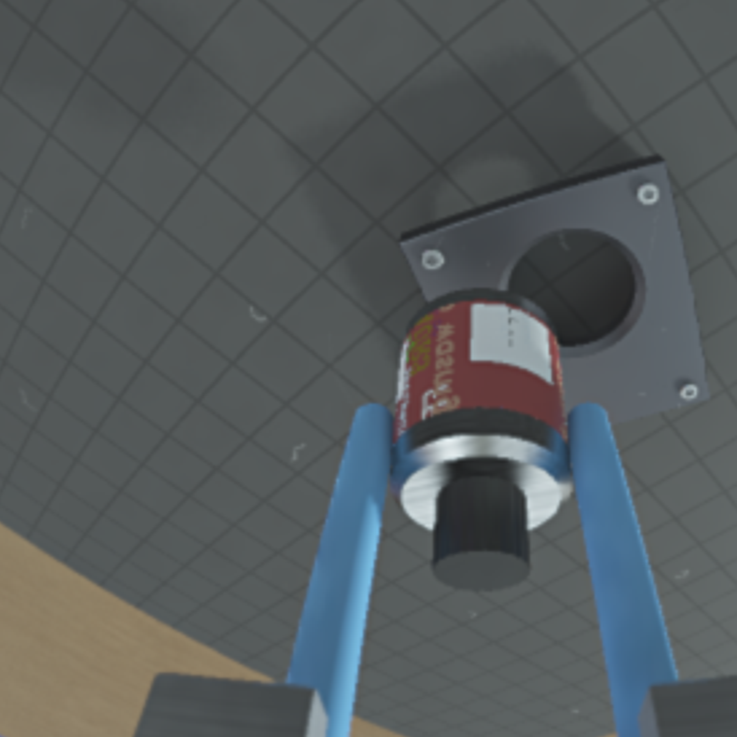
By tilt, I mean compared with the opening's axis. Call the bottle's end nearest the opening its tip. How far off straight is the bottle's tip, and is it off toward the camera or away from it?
12°, toward the camera
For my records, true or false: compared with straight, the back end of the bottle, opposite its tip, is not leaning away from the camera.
False
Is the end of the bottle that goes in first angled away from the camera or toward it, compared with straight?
toward
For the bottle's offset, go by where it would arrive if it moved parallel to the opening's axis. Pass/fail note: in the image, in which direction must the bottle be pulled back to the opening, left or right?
Right
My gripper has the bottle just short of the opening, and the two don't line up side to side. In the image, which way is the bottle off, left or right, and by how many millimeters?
Left, 20 mm
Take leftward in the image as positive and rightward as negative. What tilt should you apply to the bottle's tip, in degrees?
2°
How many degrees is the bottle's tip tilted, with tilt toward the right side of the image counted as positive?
2°
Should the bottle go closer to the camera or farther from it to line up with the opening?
Farther
